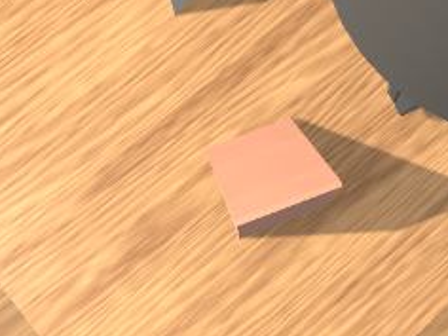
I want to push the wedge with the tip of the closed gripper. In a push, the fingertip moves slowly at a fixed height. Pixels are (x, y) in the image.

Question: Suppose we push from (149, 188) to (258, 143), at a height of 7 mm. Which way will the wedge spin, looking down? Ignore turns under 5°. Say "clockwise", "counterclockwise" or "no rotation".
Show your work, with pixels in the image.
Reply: In the image, it goes mostly right.
The center of mass is at (271, 183). Projected to the push's height, it's at (270, 187).
The push's line passes above the center of mass.
Pushing right, above the center of mass, turns it clockwise.
Answer: clockwise
